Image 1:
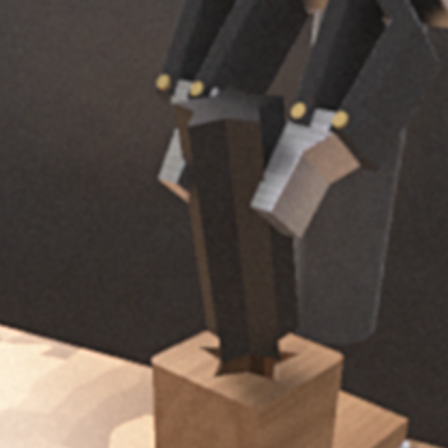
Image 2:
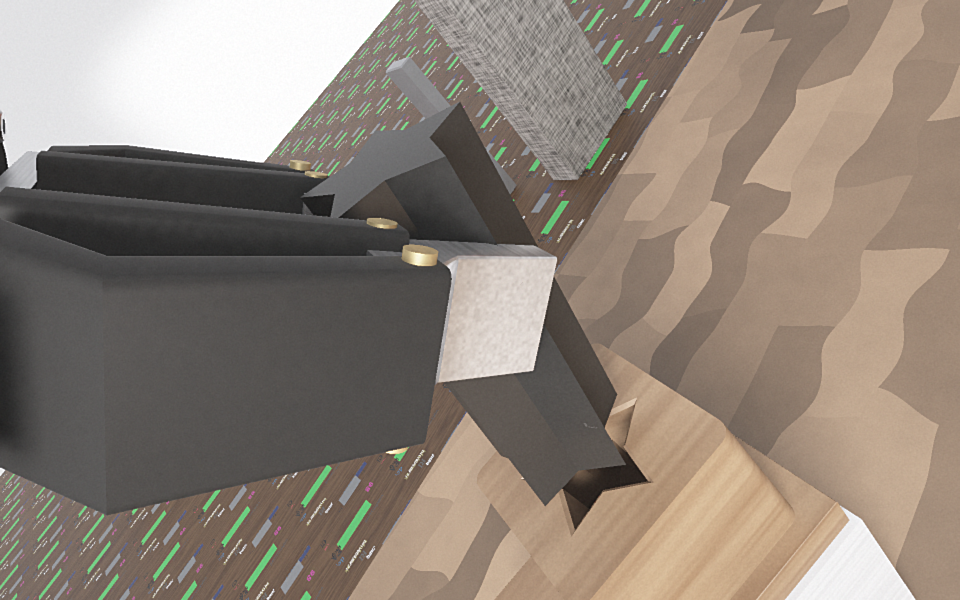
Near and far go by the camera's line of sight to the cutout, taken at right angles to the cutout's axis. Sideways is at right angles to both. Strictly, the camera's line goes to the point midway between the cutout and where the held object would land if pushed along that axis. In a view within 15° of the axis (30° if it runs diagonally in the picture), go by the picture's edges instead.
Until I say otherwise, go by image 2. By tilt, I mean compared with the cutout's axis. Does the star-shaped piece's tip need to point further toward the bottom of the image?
No

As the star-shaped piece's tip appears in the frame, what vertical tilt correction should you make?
Tip tilted up

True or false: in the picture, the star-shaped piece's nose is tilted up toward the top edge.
False

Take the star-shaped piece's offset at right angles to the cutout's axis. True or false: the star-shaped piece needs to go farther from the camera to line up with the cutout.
False
